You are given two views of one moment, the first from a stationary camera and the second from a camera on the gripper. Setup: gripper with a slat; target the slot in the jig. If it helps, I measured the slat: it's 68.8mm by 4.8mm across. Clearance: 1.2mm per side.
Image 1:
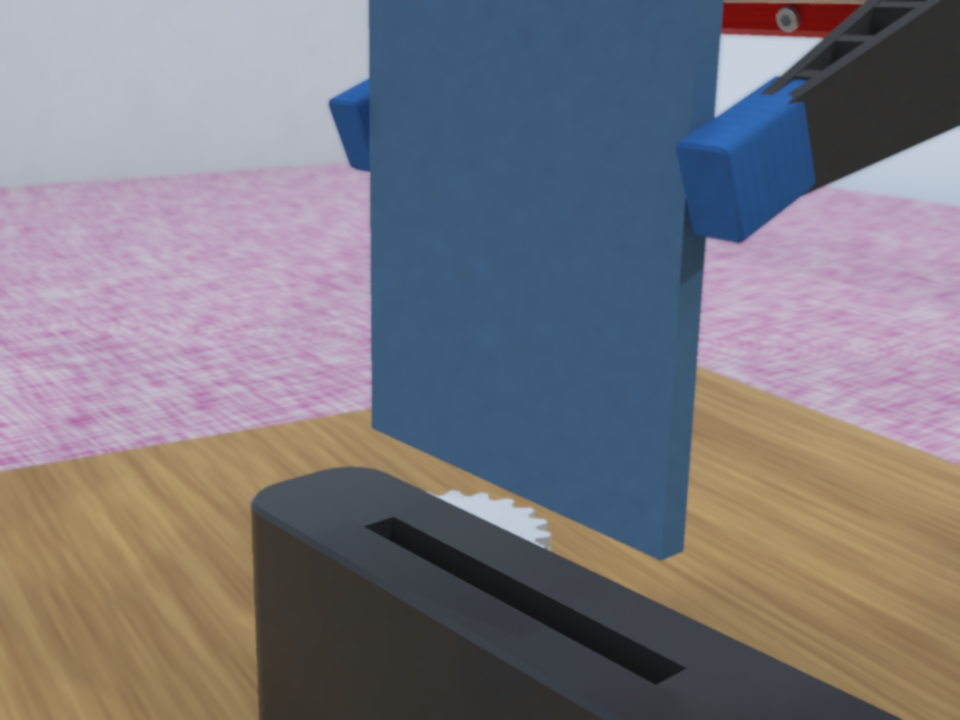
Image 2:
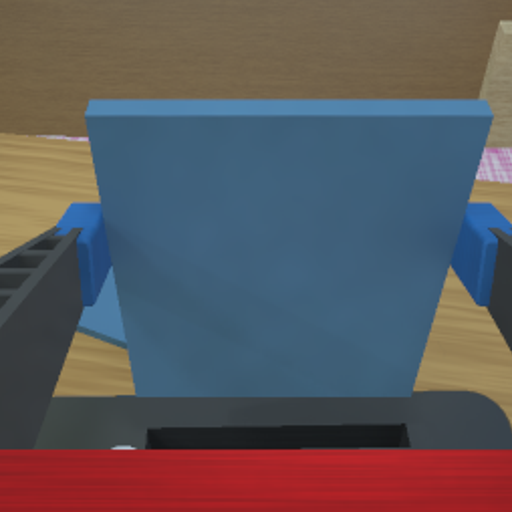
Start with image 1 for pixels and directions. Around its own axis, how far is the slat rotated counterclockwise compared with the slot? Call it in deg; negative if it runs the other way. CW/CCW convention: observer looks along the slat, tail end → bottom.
-1

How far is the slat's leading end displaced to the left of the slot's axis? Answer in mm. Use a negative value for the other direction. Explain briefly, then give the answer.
Bottom at [508, 483], slot at [506, 589]
Gap along the axis ≈ 20.1 mm
Pushed straight in, it lands at [505, 596]
Its miss has a component of 0.9 px left
Scale that way ≈ 6.01 px/mm
Offset = 0.9 / 6.01 = 0.1 mm
Answer: 0.1

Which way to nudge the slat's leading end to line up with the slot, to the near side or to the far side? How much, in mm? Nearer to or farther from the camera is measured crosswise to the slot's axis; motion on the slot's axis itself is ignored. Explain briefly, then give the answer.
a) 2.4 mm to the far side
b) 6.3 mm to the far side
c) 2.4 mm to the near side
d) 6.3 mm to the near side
Image 1: bottom at [508, 483], slot at [506, 589]
Image 2: bottom at [273, 389], slot at [277, 437]
Let g be the gap along the axis, d the offset away from image 1's camera, and s the offset to the right in image 1
s ≈ -0.1 mm
In image 1 it looks 16.7 mm out along the axis: 0.89 g + 0.46 d = 16.7
In image 2 it looks -1.9 mm across the axis (right is positive): 0.8 d - 0.6 s = -1.9
Solving: g = 20.0 mm, d = -2.4 mm
Answer: a

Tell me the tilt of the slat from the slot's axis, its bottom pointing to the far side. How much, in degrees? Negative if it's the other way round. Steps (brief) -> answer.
If it were straight, the slat would be seen about 68° from end-on
It's seen about 68° from end-on
Its tail end leans 68 - 68 = 0°
Answer: 0

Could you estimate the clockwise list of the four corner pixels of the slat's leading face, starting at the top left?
[371, 428], [393, 423], [683, 552], [660, 561]

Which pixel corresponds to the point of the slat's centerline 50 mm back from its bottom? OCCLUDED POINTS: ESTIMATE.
[517, 171]

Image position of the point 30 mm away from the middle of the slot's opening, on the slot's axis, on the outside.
[511, 420]

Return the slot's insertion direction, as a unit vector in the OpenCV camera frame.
[-0.02, 0.96, 0.28]

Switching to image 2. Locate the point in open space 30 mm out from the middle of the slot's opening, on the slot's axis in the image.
[281, 372]

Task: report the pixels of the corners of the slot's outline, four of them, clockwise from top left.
[147, 428], [405, 423], [410, 447], [145, 451]

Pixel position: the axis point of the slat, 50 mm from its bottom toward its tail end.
[280, 248]

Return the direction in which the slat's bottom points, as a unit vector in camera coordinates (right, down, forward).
[0.00, 0.72, 0.70]

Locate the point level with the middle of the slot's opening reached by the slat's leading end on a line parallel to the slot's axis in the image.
[270, 431]
